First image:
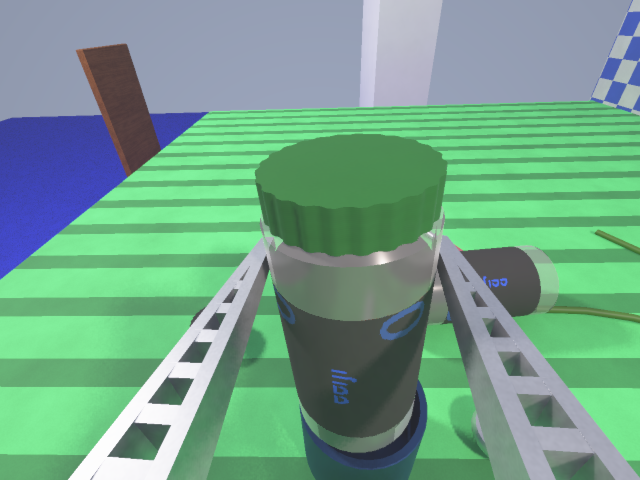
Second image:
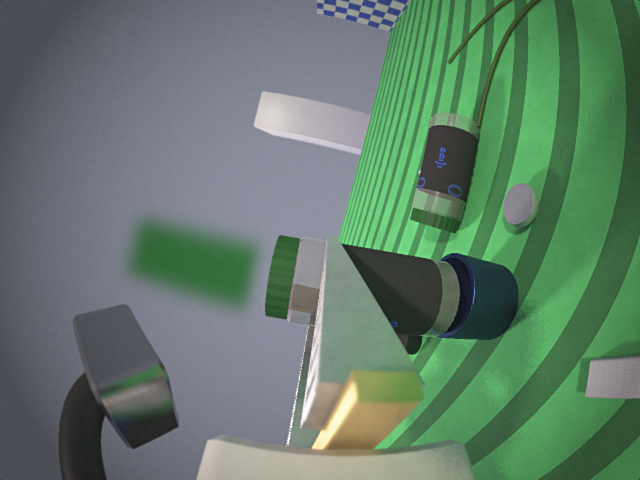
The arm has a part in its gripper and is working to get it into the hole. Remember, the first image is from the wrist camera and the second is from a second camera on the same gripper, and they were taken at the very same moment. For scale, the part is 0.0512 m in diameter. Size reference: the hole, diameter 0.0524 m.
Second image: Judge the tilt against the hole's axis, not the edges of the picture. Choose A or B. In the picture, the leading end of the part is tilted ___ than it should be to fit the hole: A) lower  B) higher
B
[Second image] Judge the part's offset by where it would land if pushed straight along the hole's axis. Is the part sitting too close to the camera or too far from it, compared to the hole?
Too far
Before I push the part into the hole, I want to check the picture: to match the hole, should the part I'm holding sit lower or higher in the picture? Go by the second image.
higher
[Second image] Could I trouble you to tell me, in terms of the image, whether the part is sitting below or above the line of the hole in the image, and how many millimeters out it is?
Below, 3.4 mm
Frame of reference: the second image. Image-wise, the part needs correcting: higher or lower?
Higher
